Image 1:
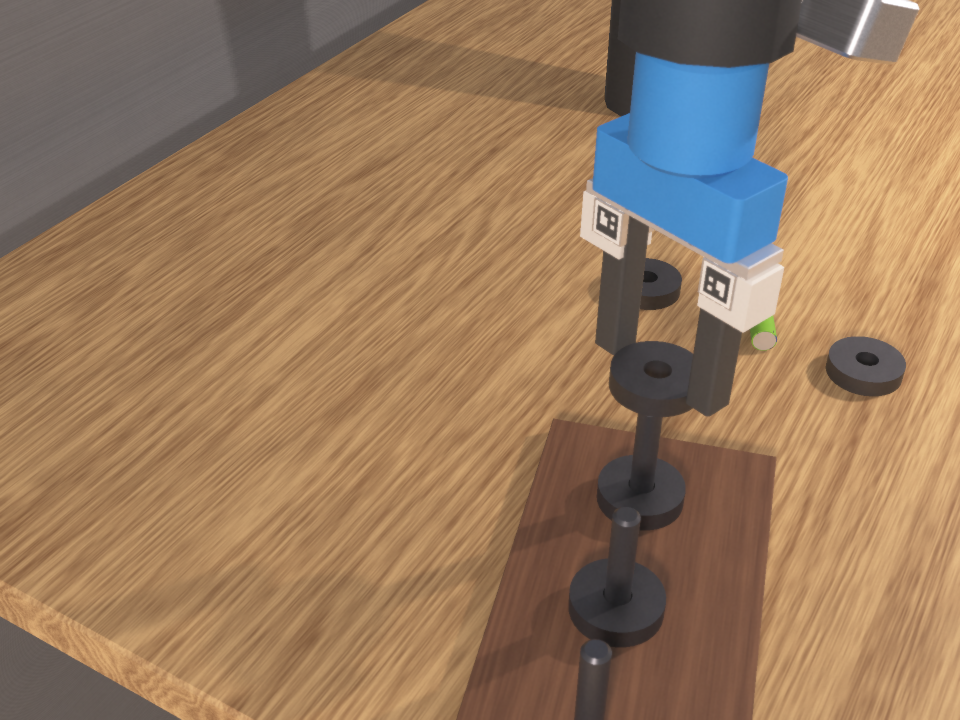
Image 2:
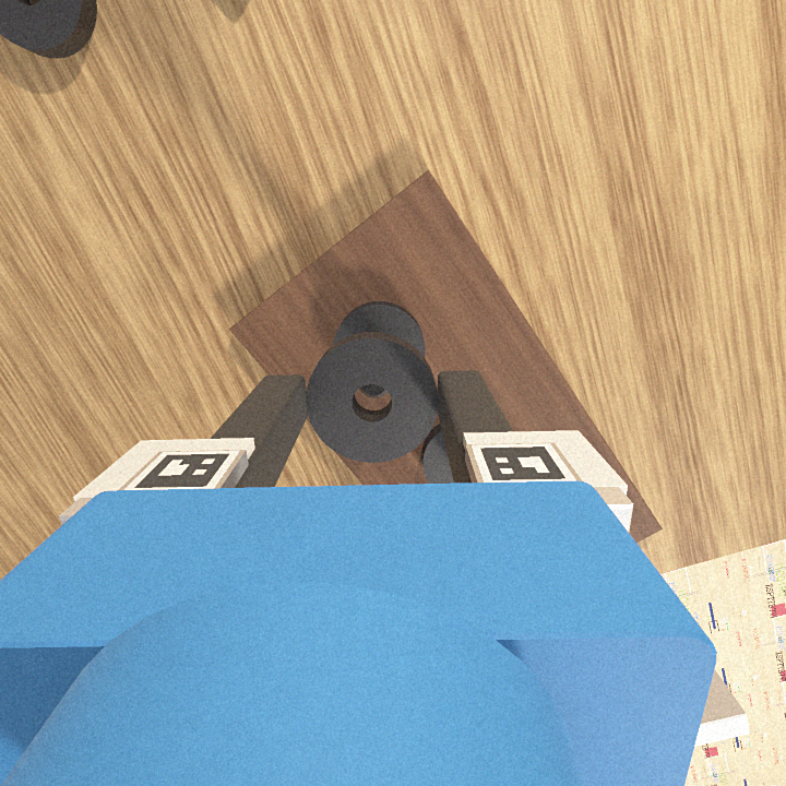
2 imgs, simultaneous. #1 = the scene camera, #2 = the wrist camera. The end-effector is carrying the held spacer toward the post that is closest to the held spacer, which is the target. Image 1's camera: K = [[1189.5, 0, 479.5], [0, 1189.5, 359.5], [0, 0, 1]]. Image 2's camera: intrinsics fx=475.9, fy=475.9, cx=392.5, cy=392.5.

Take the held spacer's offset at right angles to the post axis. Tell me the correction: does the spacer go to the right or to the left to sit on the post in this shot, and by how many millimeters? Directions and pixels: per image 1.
To the left, 1 millimeter
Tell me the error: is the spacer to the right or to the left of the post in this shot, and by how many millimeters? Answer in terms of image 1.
To the right, 1 millimeter
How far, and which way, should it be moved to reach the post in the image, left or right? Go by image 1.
1 mm left
